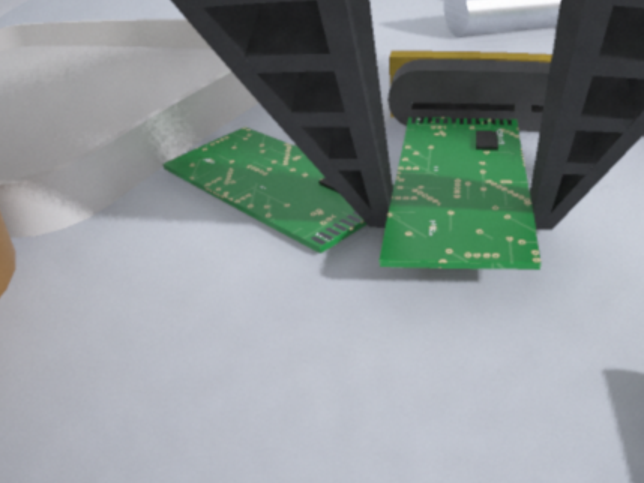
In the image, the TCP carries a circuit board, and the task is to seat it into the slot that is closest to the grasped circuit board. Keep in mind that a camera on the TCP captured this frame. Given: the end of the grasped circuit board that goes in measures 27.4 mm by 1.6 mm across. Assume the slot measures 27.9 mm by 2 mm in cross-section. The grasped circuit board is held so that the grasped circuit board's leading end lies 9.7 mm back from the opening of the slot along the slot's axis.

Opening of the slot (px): (463, 106)
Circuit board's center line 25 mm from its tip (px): (461, 165)
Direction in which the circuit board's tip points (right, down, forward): [0.01, -0.56, 0.83]
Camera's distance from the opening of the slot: 16.9 cm
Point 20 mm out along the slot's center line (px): (462, 137)
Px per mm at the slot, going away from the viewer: 3.4
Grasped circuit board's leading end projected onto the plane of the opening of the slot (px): (463, 106)
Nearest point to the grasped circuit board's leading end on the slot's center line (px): (462, 120)
